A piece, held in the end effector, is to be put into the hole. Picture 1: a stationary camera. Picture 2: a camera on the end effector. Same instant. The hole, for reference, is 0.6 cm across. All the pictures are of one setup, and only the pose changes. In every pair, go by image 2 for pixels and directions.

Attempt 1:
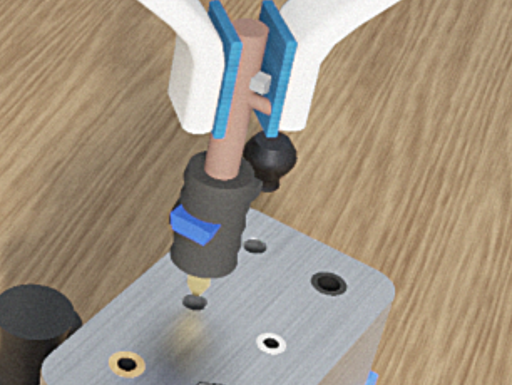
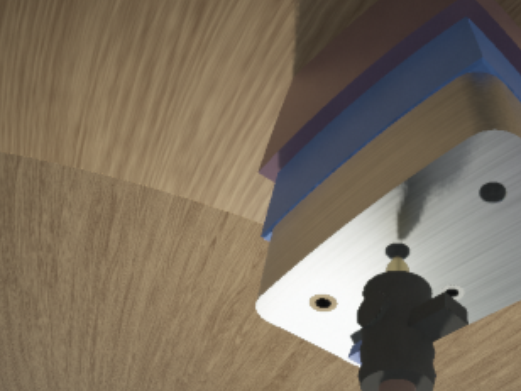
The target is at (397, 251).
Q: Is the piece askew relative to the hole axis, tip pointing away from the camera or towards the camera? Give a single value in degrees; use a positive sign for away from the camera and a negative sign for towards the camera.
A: 0
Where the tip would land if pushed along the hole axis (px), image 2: (397, 251)
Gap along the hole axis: 2.8 mm

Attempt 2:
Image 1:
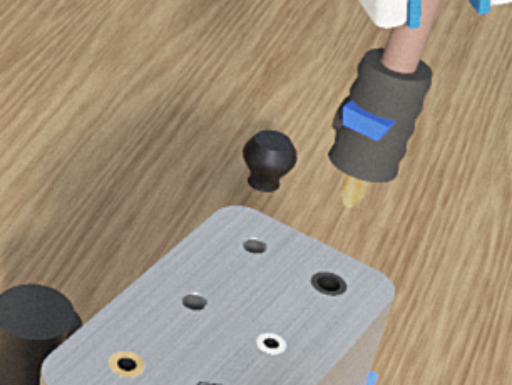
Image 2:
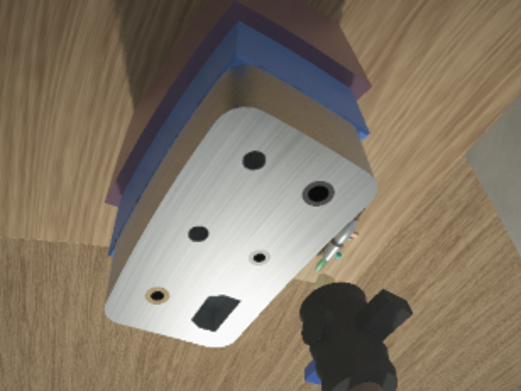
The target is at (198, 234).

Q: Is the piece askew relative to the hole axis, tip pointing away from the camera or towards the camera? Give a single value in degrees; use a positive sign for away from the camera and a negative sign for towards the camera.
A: 4
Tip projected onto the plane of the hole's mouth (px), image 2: (309, 208)
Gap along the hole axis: 28.8 mm

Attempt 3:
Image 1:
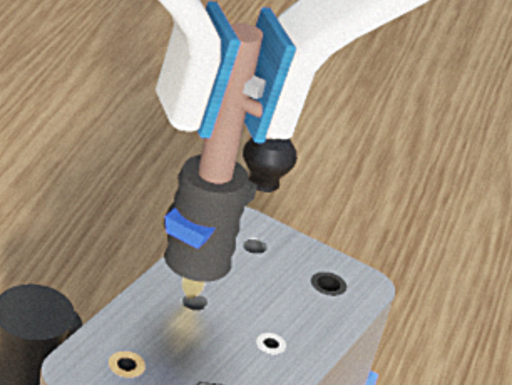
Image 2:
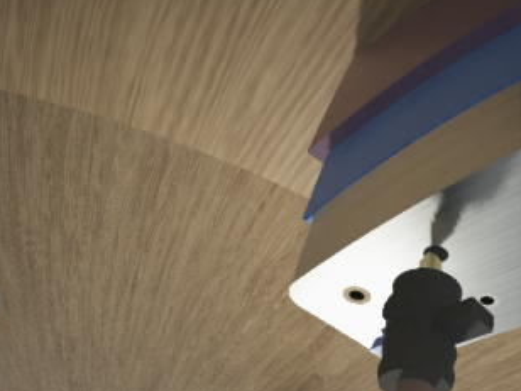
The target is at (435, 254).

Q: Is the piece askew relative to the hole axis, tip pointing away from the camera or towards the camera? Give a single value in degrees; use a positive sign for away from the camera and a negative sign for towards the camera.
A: 0
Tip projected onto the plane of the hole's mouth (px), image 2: (432, 251)
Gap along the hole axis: 1.1 mm

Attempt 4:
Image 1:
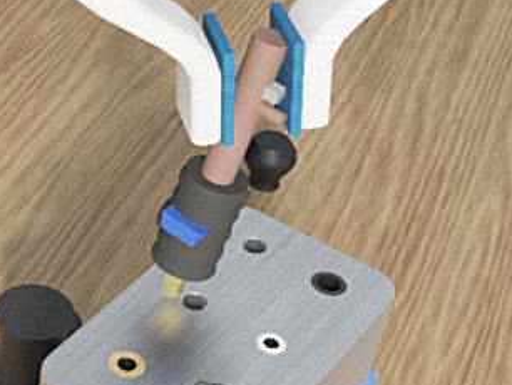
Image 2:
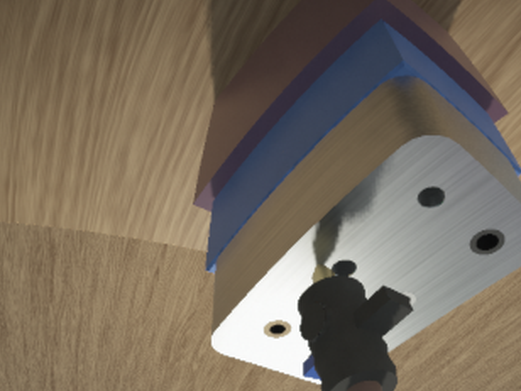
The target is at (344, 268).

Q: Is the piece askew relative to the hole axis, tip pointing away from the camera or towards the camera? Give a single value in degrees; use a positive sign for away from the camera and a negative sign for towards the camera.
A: 0
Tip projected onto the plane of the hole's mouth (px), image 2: (319, 266)
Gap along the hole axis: 0.3 mm
